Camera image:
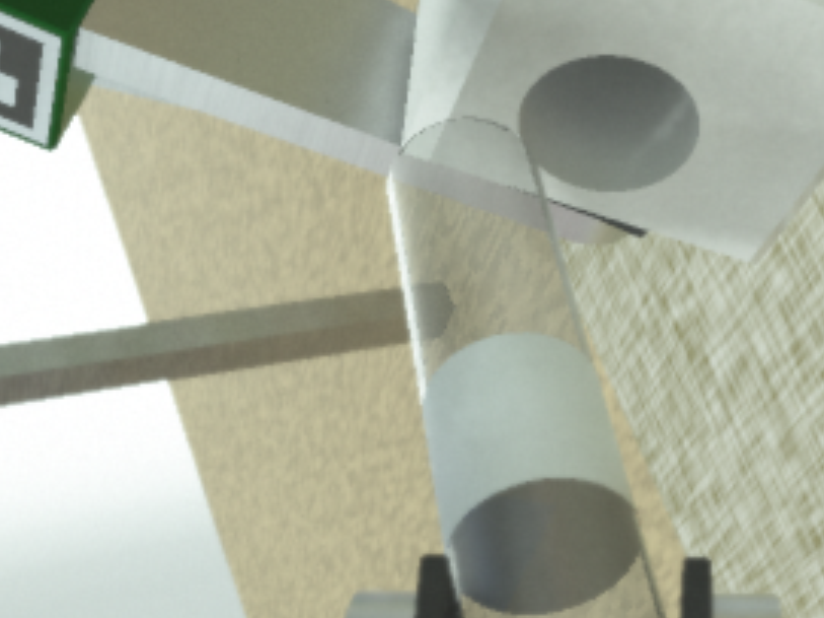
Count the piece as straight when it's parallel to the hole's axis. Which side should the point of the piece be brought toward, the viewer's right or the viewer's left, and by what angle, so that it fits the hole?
The viewer's right, 11°

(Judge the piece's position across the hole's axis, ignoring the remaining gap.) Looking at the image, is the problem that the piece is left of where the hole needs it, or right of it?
It's left of it.

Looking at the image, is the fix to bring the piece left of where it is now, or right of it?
The fix is to bring it right.

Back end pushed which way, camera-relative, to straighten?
Away from the camera.

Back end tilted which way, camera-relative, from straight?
Toward the camera.

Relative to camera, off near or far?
Far
